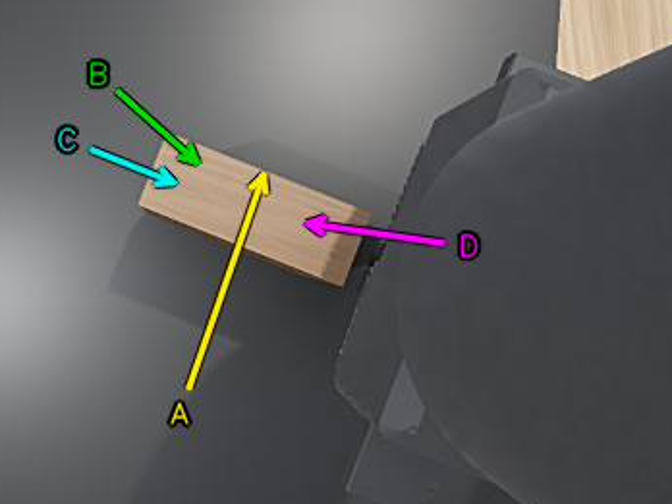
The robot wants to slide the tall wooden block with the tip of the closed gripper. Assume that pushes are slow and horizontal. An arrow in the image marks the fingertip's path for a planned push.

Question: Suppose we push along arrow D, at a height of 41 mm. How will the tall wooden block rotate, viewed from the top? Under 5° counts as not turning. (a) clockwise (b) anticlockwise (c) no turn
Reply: c
